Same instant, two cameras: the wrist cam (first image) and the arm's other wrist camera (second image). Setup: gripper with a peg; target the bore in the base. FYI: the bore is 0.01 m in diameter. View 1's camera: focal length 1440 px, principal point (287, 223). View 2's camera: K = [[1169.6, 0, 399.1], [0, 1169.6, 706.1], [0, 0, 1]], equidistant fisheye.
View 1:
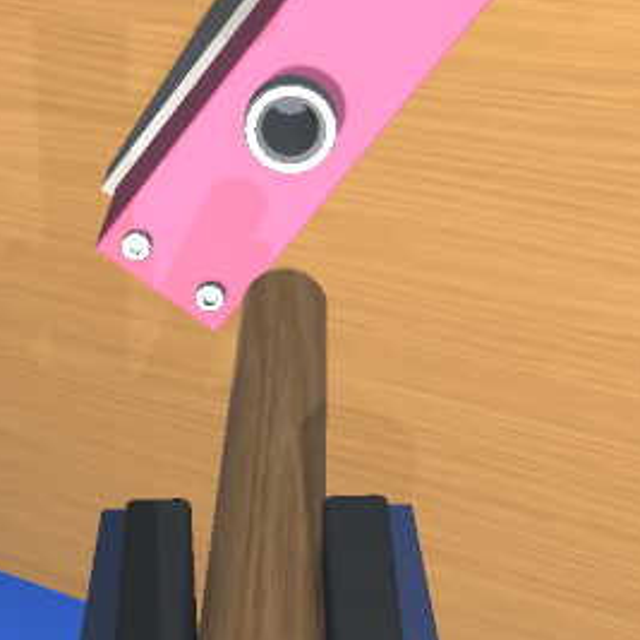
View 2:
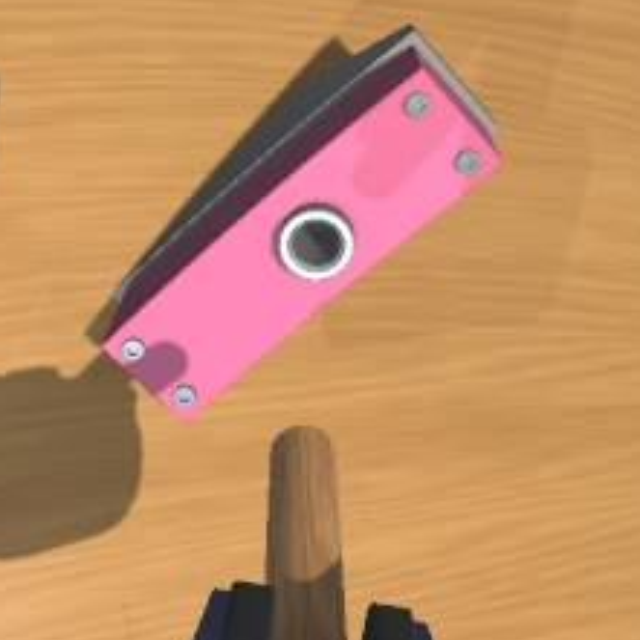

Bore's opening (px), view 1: (290, 130)
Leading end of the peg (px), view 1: (284, 307)
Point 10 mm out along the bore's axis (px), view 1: (290, 148)
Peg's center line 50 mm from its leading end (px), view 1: (265, 576)
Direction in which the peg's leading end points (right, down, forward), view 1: [0.03, -0.39, 0.92]
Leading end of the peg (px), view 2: (302, 454)
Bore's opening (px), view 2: (316, 245)
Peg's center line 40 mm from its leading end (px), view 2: (304, 607)
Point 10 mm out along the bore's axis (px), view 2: (315, 261)
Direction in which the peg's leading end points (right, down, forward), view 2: [-0.07, -0.64, 0.77]
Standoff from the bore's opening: 83.4 mm
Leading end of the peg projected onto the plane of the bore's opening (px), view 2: (313, 266)
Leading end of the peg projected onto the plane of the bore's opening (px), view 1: (288, 103)
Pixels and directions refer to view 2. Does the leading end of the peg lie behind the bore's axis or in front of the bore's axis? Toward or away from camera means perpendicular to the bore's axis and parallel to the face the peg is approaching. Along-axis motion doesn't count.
Behind
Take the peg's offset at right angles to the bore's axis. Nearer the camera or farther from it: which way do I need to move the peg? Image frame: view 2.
Nearer the camera.
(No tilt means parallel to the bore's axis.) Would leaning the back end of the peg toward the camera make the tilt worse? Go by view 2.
Yes
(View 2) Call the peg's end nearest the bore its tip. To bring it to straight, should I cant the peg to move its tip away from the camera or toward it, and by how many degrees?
Tip toward the camera, 2°
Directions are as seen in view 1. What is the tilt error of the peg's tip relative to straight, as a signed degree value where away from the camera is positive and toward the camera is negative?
-2°
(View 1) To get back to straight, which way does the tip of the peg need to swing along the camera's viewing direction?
Away from the camera
